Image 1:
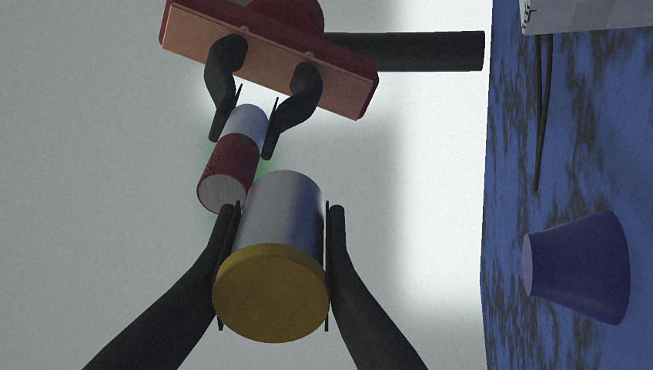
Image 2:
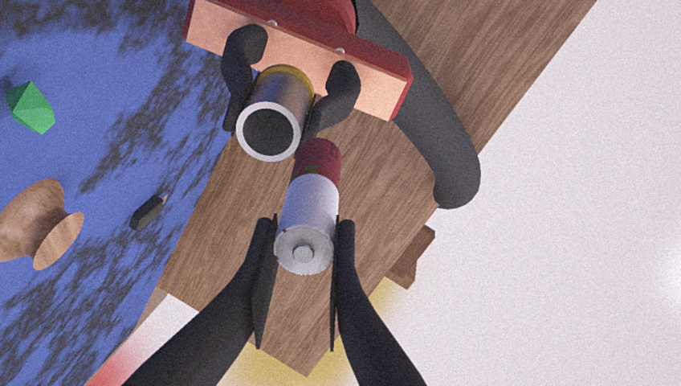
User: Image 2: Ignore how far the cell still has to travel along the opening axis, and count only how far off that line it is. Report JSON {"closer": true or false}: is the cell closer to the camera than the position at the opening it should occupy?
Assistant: {"closer": false}

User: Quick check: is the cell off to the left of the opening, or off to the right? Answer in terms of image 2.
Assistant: It's off to the right.

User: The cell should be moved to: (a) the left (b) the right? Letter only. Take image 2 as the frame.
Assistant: a

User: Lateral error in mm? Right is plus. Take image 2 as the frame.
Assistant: 17.6 mm
